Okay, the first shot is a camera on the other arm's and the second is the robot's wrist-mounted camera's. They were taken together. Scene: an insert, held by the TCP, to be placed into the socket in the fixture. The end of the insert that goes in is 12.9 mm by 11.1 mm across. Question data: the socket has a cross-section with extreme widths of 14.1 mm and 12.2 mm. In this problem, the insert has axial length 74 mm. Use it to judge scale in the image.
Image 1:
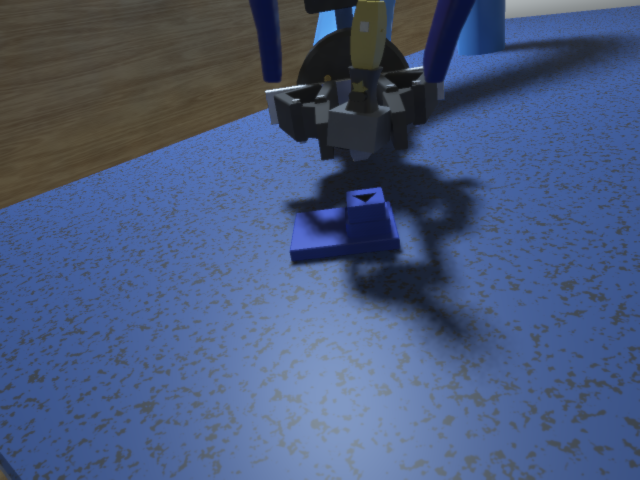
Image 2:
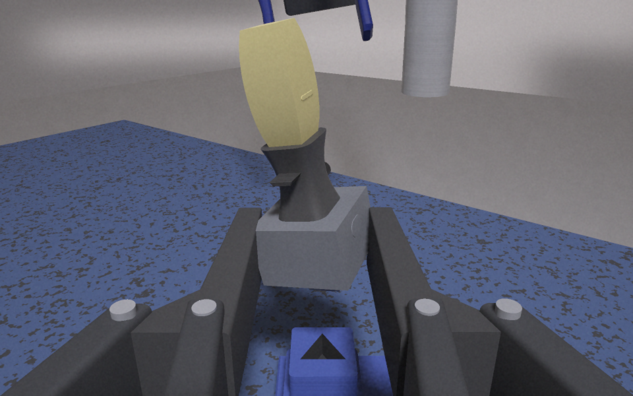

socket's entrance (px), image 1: (364, 196)
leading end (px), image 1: (357, 158)
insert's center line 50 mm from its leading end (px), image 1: (366, 58)
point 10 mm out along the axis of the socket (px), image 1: (362, 179)
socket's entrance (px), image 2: (322, 350)
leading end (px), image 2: (327, 285)
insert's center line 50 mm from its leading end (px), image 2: (290, 122)
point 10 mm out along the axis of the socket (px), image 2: (322, 323)
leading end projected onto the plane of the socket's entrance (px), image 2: (327, 346)
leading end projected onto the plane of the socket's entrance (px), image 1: (362, 198)
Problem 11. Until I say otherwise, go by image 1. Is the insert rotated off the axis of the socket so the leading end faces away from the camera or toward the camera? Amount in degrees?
0°
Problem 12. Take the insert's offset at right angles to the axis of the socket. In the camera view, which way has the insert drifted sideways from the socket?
To the left
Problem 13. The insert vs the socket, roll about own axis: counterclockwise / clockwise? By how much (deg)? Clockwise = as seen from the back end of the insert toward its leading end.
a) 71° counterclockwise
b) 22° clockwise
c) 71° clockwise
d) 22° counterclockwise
b
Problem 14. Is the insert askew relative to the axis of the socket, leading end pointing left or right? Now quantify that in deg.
left, 11°
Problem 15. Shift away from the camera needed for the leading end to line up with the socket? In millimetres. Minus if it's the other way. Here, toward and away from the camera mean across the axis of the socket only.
1.7
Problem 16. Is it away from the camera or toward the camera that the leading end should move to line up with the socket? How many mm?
away, 1.7 mm
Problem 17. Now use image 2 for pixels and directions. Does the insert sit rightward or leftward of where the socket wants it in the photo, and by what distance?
Rightward, 1.4 mm
